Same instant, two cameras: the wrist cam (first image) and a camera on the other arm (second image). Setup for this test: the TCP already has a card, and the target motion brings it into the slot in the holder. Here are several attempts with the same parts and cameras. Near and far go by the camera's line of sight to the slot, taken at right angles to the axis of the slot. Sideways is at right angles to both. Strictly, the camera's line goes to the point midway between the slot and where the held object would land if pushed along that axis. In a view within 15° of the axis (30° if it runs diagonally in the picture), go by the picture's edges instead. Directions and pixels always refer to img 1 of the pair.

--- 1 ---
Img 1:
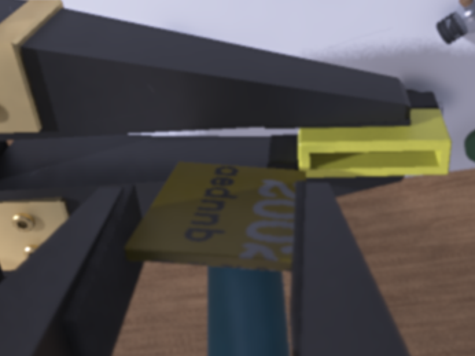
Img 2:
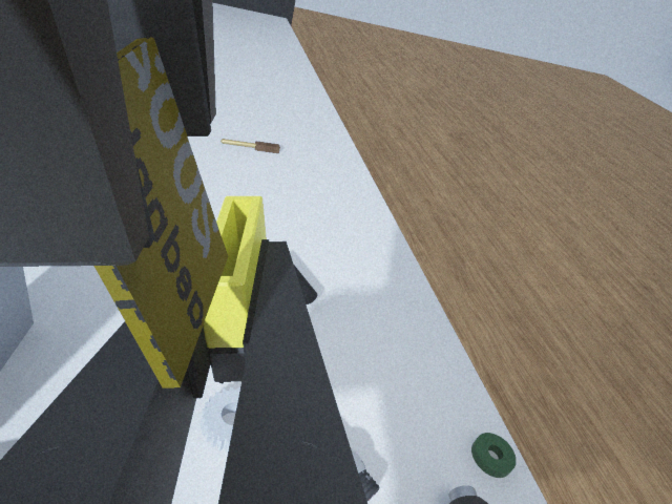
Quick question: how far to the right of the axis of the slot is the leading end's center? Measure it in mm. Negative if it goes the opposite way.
-25
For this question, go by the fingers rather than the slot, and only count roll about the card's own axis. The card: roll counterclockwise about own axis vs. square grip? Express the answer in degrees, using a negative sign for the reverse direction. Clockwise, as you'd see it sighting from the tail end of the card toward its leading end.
-5
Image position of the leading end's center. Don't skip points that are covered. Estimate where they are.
[243, 170]
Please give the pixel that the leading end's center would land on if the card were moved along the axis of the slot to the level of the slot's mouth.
[244, 162]

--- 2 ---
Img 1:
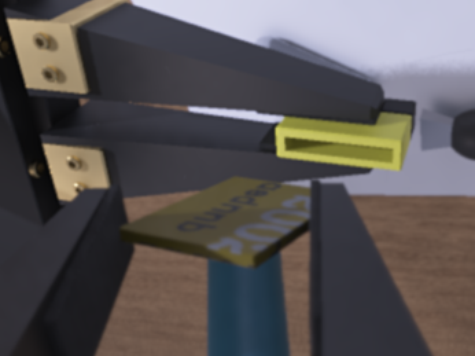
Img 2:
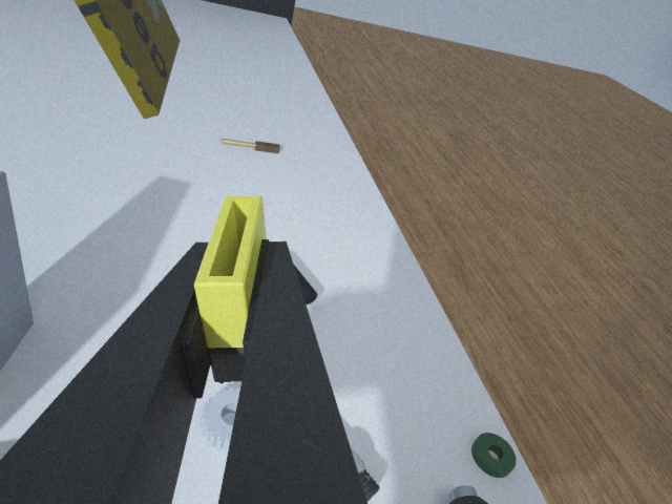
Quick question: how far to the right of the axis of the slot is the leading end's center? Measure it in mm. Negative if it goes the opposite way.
-5
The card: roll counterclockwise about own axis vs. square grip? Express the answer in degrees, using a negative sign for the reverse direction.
-2
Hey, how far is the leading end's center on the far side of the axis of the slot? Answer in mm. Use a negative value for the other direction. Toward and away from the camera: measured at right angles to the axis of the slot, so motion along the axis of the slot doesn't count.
-4
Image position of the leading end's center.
[289, 189]
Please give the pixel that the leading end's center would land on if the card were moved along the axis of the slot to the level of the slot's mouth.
[327, 124]

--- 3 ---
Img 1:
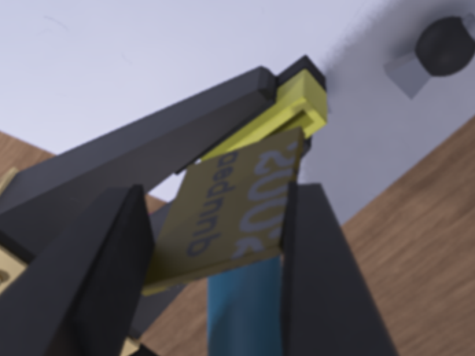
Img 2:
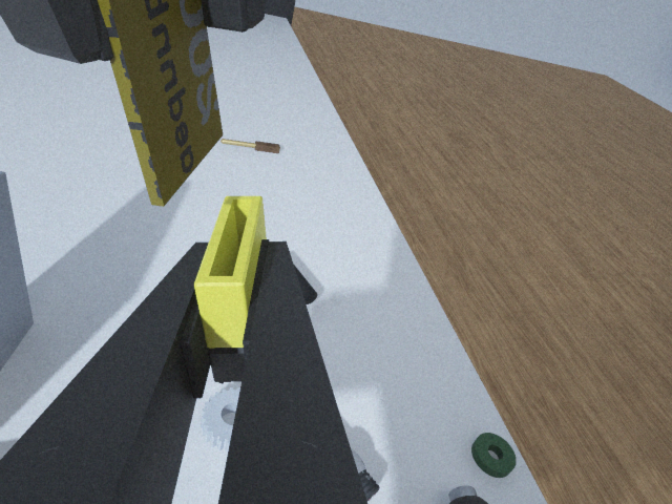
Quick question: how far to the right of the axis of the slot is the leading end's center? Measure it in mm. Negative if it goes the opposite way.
-3
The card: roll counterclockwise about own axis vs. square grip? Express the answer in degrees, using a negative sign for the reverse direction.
24
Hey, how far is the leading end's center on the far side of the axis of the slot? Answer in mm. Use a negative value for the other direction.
-6
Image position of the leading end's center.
[245, 149]
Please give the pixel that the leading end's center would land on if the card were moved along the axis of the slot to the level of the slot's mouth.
[251, 121]

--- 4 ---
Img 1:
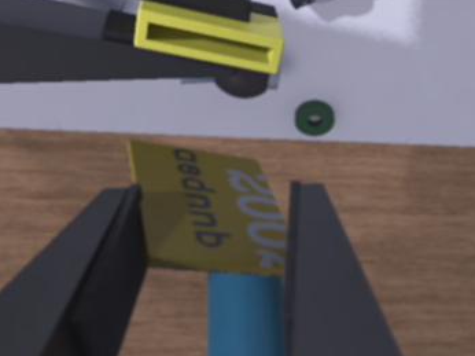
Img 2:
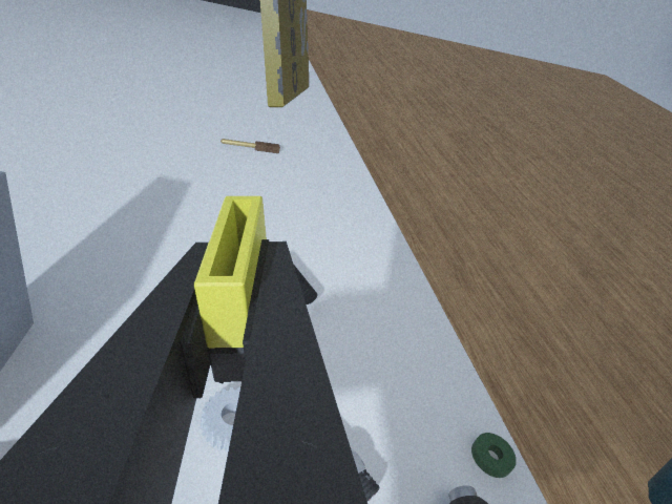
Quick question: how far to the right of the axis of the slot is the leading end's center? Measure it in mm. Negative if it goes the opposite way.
-3
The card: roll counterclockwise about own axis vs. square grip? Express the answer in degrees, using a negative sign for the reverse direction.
-23
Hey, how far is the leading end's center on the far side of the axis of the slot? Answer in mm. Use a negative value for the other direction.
12
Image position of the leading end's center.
[194, 154]
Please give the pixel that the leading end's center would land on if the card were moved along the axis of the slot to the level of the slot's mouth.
[196, 94]

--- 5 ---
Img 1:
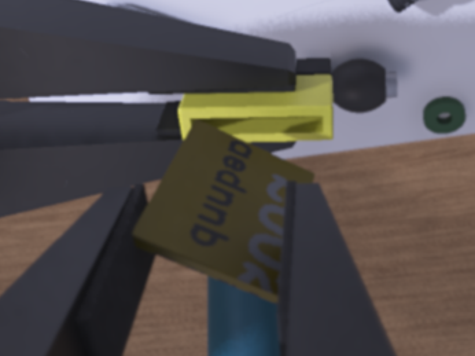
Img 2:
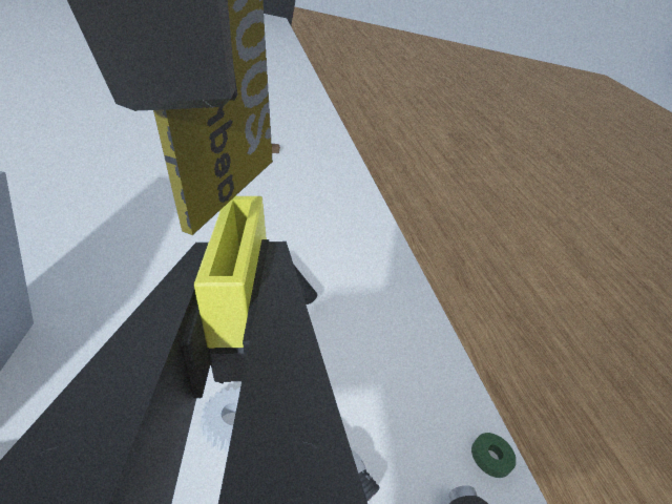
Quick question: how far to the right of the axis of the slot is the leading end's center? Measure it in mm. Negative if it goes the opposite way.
0
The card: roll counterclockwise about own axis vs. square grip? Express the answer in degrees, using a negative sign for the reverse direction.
-26
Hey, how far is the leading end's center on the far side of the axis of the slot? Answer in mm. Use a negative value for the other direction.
1
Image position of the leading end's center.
[254, 150]
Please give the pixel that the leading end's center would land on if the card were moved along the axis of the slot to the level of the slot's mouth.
[257, 128]

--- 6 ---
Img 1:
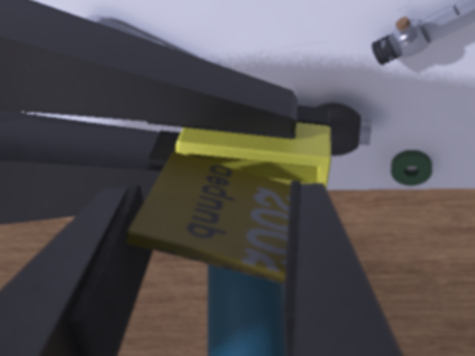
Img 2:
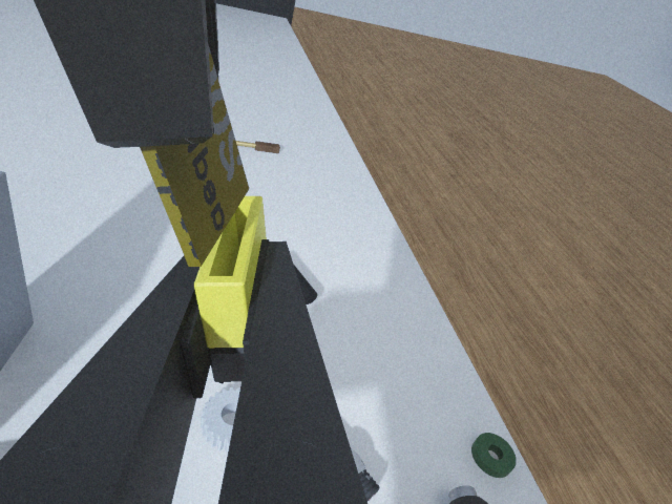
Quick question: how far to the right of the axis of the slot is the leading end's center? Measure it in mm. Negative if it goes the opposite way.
-3
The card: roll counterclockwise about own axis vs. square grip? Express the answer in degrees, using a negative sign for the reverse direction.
-19
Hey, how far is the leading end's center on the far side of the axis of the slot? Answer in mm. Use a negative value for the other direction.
0
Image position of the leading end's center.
[235, 173]
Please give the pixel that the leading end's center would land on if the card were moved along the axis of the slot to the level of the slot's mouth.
[237, 163]
